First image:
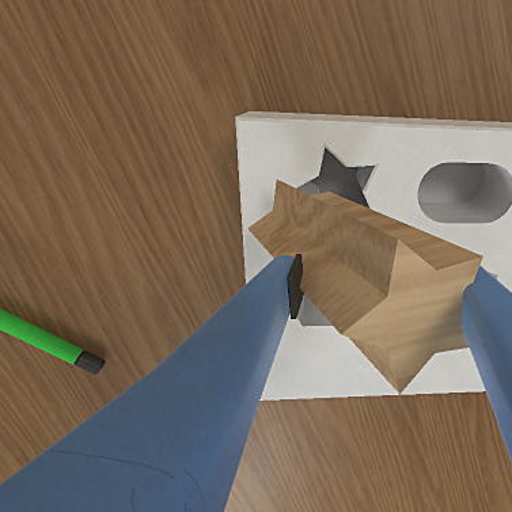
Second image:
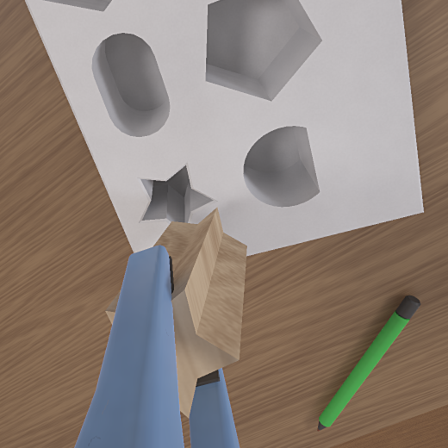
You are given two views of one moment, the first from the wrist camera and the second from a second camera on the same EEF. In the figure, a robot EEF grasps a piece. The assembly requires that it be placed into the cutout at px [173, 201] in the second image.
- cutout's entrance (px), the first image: (338, 191)
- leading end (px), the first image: (295, 222)
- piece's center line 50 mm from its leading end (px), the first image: (342, 257)
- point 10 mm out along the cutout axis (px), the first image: (340, 196)
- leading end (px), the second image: (205, 244)
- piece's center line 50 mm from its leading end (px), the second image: (189, 286)
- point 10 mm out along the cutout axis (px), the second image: (172, 211)
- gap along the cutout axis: 0.015 m
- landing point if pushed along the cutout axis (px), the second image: (203, 227)
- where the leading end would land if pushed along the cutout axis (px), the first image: (296, 212)

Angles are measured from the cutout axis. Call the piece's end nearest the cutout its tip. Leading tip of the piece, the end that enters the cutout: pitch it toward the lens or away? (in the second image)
Toward the lens

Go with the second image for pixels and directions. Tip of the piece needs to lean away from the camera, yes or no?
No

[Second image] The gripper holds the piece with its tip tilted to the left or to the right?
The tip is tilted to the right.

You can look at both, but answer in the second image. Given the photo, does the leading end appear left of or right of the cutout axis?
right

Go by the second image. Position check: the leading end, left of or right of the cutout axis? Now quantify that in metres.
right, 0.013 m

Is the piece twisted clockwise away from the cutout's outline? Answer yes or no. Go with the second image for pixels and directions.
No

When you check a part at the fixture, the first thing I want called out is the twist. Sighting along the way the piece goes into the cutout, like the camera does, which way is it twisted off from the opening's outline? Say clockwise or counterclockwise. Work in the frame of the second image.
counterclockwise

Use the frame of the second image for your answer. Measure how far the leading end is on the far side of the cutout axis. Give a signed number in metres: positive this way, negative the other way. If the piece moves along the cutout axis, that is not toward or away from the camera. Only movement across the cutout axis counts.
0.014

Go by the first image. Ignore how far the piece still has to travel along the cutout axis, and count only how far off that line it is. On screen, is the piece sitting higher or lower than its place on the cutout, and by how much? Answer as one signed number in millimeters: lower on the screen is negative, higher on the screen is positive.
-8 mm

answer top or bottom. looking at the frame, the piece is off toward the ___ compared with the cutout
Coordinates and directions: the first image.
bottom

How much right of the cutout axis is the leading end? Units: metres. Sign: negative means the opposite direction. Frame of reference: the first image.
-0.017
